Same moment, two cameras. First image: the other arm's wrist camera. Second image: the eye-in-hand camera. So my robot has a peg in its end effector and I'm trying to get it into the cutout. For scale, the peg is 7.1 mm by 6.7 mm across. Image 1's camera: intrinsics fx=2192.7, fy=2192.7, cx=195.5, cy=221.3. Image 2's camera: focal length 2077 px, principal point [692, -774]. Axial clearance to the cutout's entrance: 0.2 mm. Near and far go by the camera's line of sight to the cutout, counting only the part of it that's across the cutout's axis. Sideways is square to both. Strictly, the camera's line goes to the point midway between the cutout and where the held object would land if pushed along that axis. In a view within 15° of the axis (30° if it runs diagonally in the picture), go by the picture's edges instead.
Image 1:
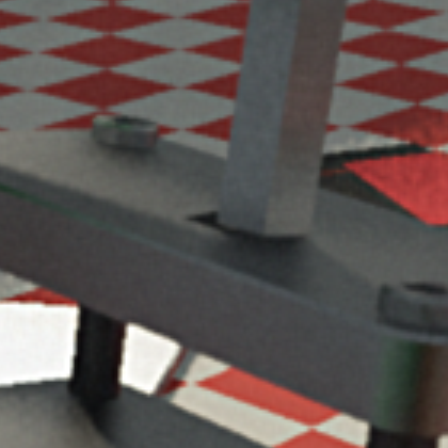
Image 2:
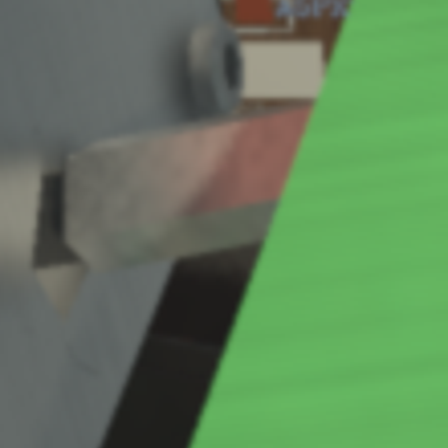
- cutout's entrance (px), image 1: [238, 223]
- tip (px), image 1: [262, 229]
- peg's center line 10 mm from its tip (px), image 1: [282, 100]
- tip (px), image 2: [82, 205]
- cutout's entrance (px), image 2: [62, 237]
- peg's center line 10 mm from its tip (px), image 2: [249, 172]
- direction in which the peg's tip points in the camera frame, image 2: [-0.97, 0.22, 0.06]
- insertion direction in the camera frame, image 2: [-0.98, 0.20, 0.07]
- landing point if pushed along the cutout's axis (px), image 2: [79, 206]
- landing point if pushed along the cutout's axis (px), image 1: [262, 232]
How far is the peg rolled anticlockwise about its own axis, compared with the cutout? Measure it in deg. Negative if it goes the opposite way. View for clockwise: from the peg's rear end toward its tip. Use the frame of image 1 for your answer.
11
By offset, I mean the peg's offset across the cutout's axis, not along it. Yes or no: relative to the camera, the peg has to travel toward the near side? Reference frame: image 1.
No
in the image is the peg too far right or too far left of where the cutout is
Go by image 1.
too far right
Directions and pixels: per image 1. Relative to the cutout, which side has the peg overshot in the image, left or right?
Right
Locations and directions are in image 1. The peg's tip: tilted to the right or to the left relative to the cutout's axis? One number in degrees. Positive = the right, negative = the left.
-1
